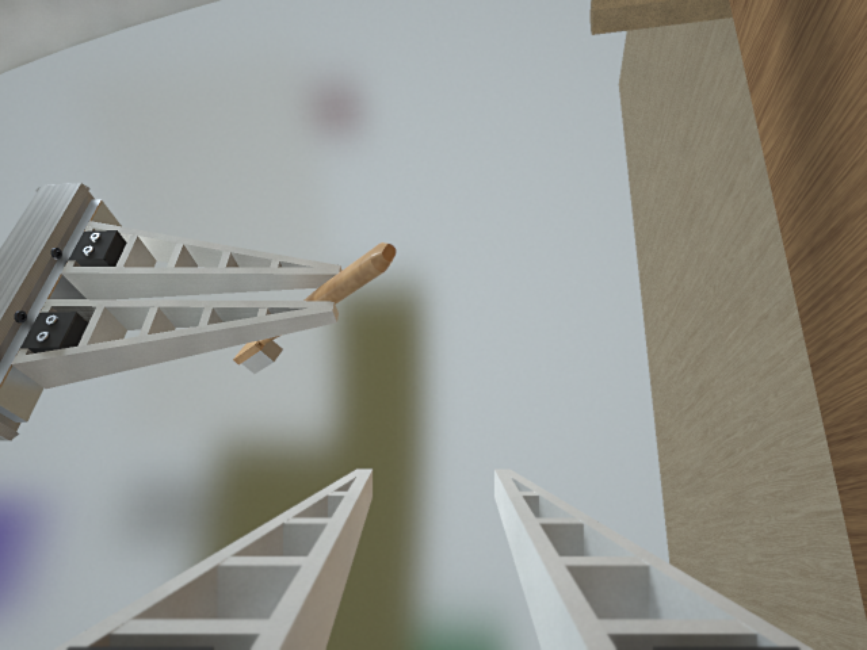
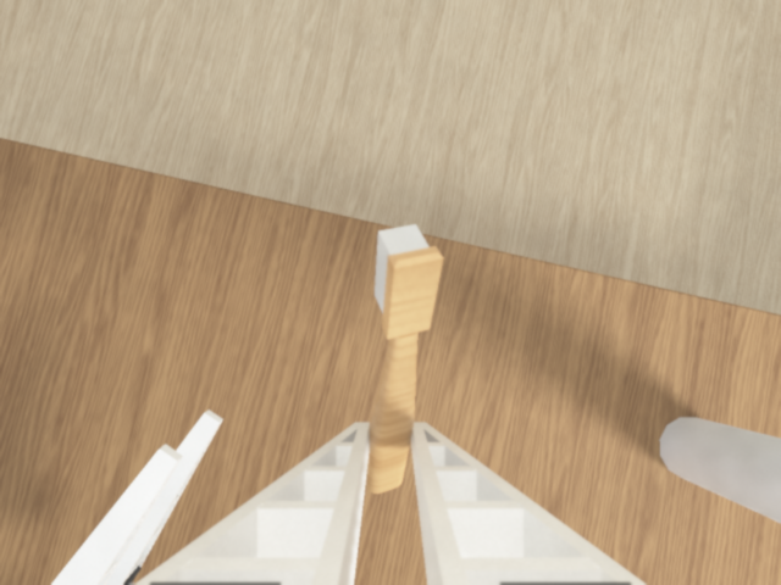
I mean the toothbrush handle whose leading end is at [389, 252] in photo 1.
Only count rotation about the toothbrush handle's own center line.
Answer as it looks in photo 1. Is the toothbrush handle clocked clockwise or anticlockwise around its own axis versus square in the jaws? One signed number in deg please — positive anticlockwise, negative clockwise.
-20

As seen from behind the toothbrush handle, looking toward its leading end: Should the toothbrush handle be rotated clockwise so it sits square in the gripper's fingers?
yes

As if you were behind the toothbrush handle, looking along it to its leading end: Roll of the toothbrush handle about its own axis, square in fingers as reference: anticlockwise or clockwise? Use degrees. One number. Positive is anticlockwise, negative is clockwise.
20

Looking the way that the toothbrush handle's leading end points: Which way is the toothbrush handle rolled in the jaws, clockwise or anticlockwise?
anticlockwise
